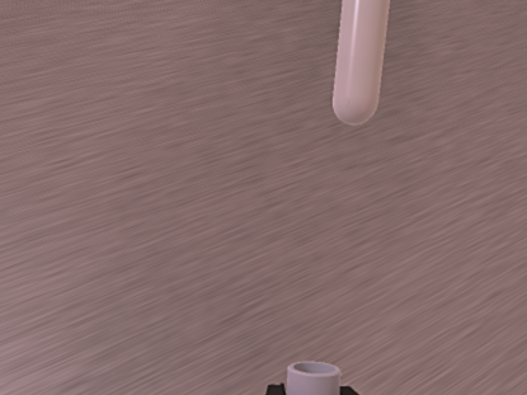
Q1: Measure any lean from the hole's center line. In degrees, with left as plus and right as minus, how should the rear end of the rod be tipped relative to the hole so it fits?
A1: +3°
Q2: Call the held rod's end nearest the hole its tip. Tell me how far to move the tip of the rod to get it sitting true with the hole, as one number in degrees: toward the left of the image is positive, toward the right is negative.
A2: -3°
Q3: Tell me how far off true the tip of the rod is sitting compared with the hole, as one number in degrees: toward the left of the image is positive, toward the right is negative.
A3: 3°
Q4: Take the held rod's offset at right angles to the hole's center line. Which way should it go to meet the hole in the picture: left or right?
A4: Left
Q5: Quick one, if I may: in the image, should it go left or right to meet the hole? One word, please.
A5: left
